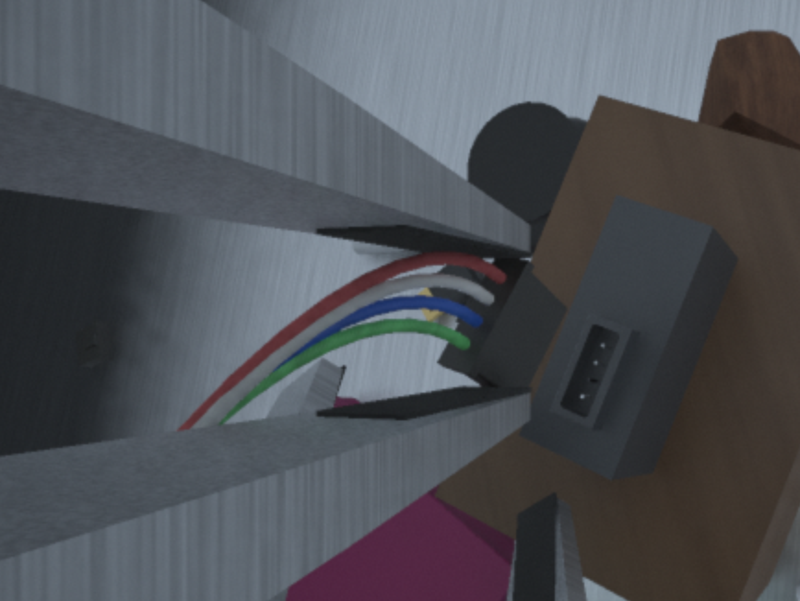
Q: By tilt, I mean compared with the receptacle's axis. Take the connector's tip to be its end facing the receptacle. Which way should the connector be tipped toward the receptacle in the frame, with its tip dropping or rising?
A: rising

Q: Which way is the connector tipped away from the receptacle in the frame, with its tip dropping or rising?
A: dropping

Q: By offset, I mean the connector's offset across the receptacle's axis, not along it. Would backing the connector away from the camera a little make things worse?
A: No

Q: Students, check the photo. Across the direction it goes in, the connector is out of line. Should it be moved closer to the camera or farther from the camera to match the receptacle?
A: Farther

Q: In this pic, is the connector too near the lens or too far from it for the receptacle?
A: Too near

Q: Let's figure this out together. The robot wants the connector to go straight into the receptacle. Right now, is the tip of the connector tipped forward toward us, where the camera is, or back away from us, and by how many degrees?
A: Forward toward us, 10 degrees.

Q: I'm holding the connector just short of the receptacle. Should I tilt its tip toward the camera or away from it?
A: Away from the camera.

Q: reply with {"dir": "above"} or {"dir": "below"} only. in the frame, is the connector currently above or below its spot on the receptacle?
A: {"dir": "above"}

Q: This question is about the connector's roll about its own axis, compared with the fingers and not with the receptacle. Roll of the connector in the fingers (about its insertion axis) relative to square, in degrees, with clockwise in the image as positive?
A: 14°

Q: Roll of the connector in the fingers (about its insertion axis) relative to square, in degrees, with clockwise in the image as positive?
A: 14°

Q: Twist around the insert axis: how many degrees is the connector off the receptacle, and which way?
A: 5°, counterclockwise
